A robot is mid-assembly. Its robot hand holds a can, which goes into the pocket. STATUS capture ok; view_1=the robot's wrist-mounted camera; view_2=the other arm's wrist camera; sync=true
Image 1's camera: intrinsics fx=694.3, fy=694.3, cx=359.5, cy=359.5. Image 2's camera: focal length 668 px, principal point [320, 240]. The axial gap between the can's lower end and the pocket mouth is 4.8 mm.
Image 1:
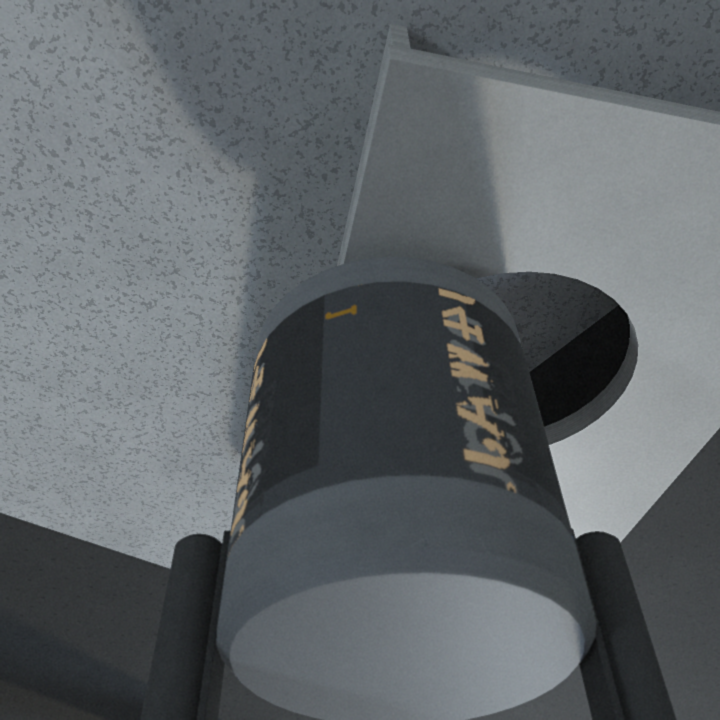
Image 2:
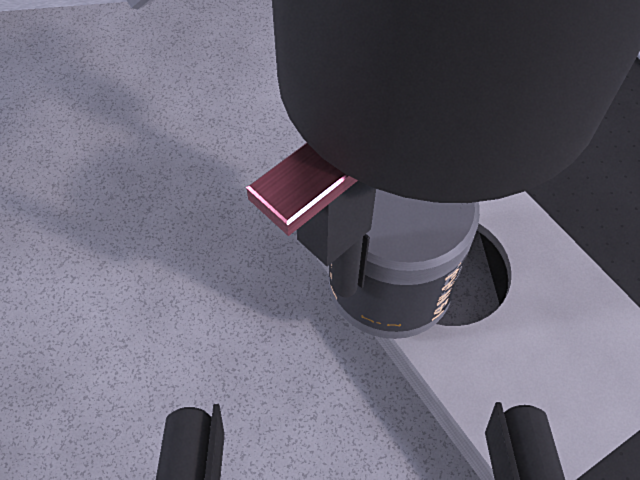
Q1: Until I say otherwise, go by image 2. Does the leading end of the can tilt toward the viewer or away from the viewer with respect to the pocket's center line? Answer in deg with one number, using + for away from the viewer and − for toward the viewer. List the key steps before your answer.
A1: If it were straight, the can would be seen about 28° from end-on
It's seen about 28° from end-on
Its rear end leans 28 - 28 = 0°
=> 0
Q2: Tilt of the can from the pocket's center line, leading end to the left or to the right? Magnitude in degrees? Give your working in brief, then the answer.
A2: Leading end at [390, 283]
50 mm back along its center line: [402, 217]
If it were straight, that would be at [403, 218]
The difference has a component of 1.8 px to the left
At about 2.86 px/mm, that's 1.8 / 2.86 = 0.6 mm
Its rear end leans asin(0.6 / 50) = 1° that way, so its leading end points to the right
=> Right, 1°
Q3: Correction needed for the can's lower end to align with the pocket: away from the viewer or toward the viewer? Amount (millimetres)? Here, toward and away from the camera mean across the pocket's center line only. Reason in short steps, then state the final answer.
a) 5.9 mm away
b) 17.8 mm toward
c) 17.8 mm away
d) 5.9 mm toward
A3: Image 2: leading end at [390, 283], pocket at [446, 266]
Image 1: leading end at [387, 358], pocket at [504, 375]
Let g be the gap along the axis, d the offset away from image 2's camera, and s the offset to the right in image 2
s ≈ -20.8 mm
In image 2 it looks -14.2 mm out along the axis: 0.5 g + 0.86 d + 0.06 s = -14.2
In image 1 it looks -8.2 mm out along the axis: 0.73 g - 0.13 d + 0.67 s = -8.2
Solving: g = 4.7 mm, d = -17.8 mm
=> c
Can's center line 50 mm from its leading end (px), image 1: [401, 595]
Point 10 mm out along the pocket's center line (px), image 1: [512, 411]
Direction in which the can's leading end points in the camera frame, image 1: [-0.01, -0.69, 0.72]
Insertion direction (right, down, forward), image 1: [-0.01, -0.70, 0.72]
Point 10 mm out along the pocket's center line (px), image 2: [450, 255]
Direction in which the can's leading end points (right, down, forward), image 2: [0.01, 0.52, 0.86]
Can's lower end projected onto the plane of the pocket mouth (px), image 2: [389, 288]
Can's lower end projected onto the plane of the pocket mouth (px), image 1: [386, 341]
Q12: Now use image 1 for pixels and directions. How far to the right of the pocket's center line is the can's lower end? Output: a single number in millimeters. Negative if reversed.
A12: -22.9
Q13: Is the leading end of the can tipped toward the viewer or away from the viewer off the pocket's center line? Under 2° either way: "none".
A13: none
